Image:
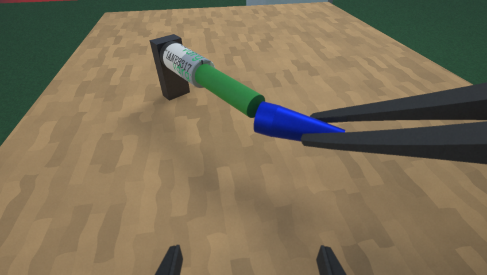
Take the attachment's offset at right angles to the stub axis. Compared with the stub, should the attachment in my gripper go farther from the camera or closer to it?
It should go closer to the camera.
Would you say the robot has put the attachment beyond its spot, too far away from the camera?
Yes
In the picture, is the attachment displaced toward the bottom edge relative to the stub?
Yes
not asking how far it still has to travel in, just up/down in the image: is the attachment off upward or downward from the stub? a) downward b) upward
a
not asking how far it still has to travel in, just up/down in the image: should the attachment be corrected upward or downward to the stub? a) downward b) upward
b
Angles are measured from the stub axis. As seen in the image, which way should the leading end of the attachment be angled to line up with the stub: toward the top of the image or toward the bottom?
top
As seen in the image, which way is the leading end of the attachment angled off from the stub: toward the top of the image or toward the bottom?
bottom
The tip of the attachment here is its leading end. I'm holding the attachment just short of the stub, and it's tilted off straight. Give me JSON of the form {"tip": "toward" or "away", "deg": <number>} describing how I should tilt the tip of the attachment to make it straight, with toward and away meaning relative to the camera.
{"tip": "away", "deg": 18}
